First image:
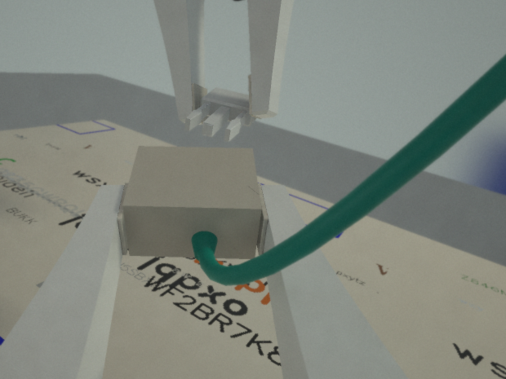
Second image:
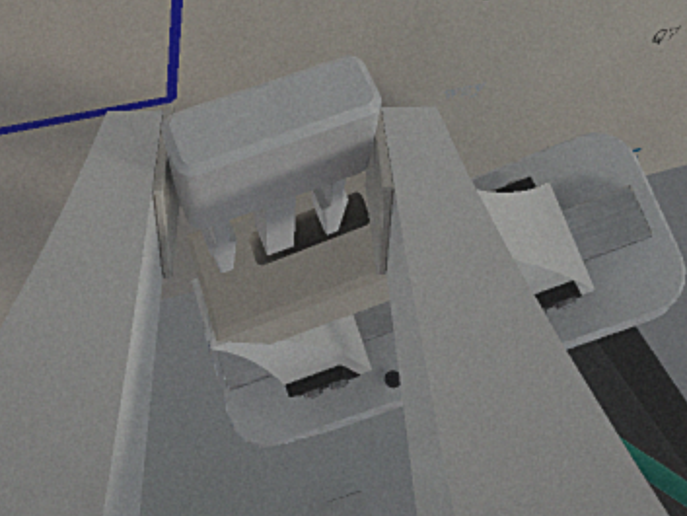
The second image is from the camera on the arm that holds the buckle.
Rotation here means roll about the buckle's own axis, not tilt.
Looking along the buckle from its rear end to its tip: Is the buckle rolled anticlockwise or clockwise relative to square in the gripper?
anticlockwise
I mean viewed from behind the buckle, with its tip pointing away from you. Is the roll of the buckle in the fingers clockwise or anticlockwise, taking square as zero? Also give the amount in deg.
20.1° anticlockwise
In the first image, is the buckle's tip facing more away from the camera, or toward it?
toward
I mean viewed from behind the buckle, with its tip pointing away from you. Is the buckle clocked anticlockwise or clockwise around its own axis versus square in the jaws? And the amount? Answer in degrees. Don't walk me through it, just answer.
20.1° anticlockwise
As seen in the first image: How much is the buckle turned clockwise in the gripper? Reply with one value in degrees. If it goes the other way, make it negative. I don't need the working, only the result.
20.1
